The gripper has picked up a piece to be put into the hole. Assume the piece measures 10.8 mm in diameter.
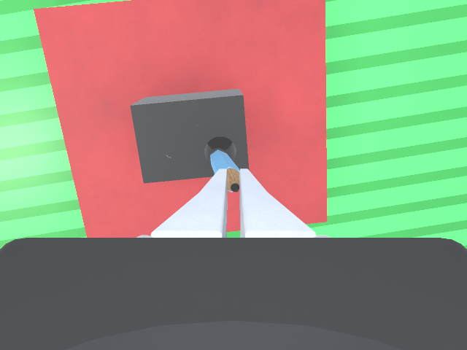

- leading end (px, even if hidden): (217, 156)
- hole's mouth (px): (220, 152)
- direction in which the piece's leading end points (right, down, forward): [-0.12, -0.18, 0.98]
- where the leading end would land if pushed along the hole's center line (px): (217, 156)
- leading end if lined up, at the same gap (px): (220, 152)
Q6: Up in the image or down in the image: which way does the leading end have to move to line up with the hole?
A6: up
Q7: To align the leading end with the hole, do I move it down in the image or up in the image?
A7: up
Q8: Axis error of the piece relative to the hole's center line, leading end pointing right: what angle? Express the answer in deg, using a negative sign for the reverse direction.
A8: -4
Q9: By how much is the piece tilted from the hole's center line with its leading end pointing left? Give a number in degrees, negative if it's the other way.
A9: +4
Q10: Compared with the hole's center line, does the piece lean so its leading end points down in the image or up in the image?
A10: down
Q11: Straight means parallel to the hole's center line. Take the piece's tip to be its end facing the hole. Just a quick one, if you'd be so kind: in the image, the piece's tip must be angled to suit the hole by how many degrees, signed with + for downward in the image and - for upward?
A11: -7°
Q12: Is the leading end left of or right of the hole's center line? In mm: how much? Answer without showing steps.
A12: left, 2 mm
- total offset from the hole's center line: 3 mm
